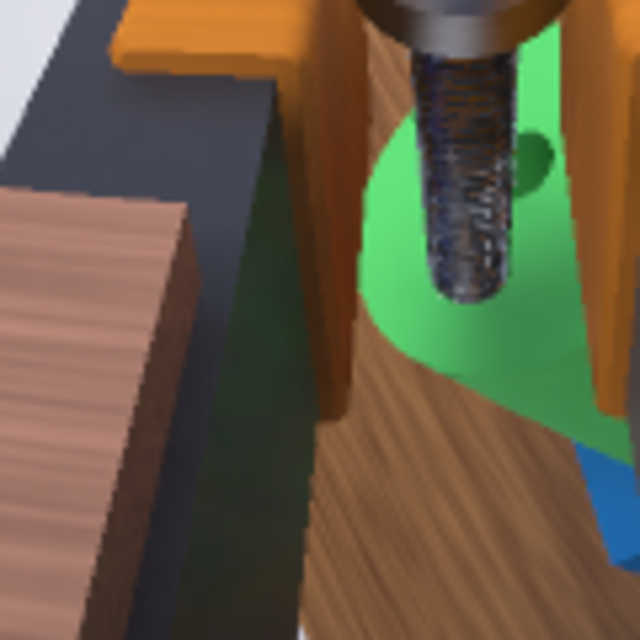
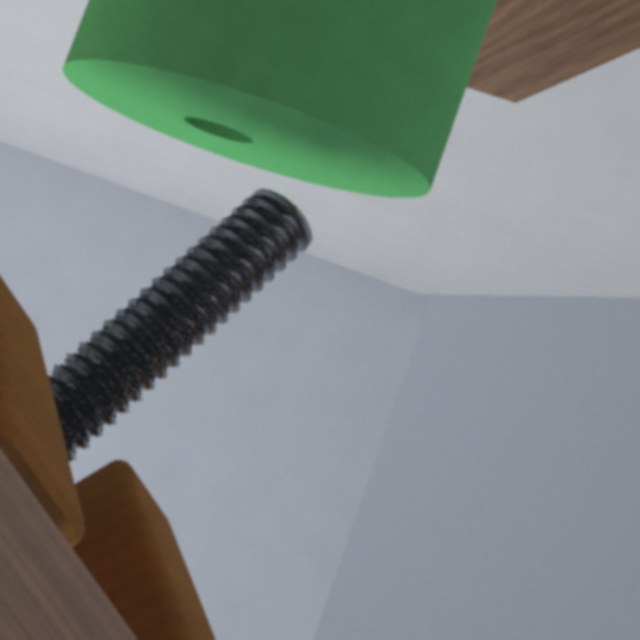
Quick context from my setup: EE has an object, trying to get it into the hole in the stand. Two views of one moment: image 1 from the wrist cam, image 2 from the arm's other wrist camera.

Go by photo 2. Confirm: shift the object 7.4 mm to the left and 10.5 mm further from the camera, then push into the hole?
No. Swing the object's tail end 25 degrees to the right and 23 degrees further from the camera, pivoting on its leading end. Then make that move, and guide it straight in.
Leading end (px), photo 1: (468, 271)
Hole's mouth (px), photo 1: (519, 165)
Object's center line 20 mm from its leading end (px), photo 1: (466, 143)
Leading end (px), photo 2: (283, 216)
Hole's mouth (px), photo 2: (218, 130)
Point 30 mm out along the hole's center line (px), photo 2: (104, 437)
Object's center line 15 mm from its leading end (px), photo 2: (147, 337)
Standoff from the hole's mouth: 6.7 mm
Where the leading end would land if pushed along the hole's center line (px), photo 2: (312, 137)
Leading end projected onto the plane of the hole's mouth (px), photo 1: (518, 302)
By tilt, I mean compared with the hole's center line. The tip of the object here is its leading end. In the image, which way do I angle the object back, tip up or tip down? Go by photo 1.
Tip up
